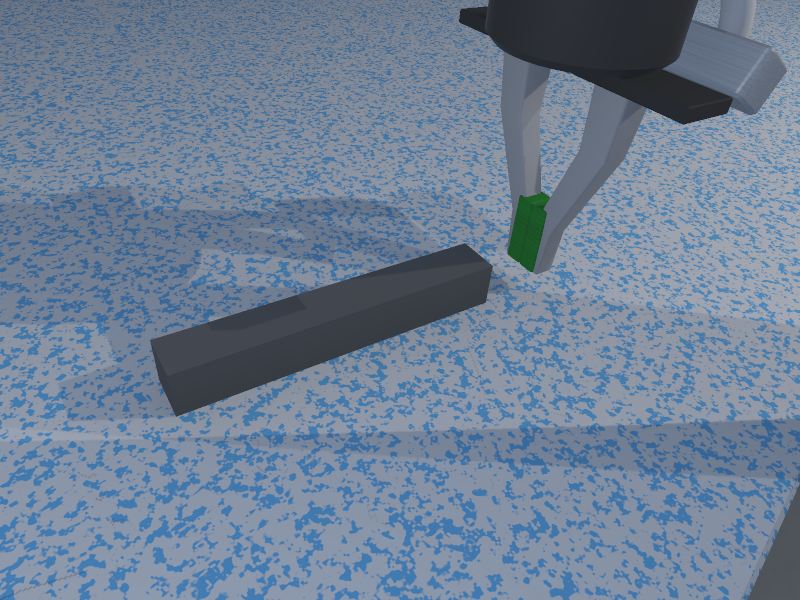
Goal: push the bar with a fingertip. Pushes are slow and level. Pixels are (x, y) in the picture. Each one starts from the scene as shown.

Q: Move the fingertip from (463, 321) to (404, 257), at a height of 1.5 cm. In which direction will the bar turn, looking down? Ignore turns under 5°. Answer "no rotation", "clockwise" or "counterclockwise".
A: counterclockwise

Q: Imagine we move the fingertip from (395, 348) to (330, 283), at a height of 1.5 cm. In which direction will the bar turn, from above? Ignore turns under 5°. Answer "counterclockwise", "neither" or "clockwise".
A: counterclockwise

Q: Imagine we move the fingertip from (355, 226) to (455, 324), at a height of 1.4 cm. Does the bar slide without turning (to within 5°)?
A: No.

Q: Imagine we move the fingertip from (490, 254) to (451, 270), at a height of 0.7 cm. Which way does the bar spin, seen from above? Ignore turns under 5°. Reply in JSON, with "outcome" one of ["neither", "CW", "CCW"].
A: {"outcome": "neither"}

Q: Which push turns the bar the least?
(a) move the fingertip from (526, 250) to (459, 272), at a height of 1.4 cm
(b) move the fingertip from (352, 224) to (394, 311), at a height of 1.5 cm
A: (a)

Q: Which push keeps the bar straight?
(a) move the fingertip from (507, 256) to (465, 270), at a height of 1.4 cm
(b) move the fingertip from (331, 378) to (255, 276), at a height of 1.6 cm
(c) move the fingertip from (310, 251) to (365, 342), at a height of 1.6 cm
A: (a)
